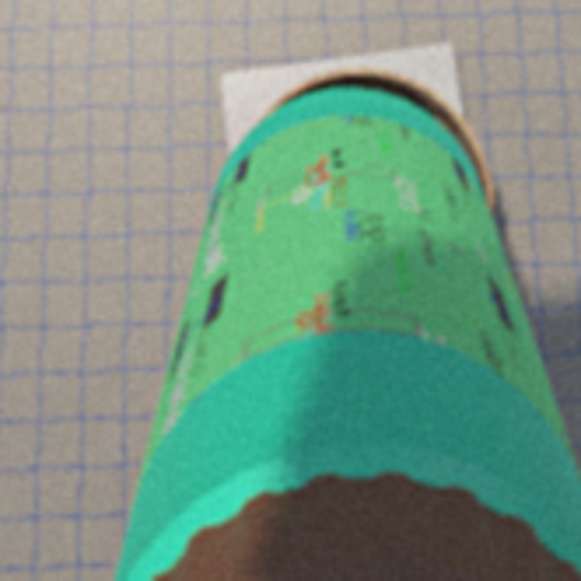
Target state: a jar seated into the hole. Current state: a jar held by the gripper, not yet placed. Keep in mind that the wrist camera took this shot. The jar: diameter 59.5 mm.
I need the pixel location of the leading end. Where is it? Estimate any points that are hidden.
(347, 224)

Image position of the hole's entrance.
(361, 204)

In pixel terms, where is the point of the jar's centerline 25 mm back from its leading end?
(349, 278)

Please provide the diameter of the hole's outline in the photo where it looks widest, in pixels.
271

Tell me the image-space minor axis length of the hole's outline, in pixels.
252

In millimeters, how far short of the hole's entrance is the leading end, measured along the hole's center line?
Can't tell exactly when looking along the axis: about 18 to 50 mm. A side view would help.

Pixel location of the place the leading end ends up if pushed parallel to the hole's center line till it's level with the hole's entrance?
(342, 203)

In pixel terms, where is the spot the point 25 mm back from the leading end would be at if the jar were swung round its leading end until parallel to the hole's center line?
(351, 240)

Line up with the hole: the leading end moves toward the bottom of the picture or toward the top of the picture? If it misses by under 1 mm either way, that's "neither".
neither

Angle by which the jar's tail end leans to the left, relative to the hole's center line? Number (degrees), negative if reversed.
1

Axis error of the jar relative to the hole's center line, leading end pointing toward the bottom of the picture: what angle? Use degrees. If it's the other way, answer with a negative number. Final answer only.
-16
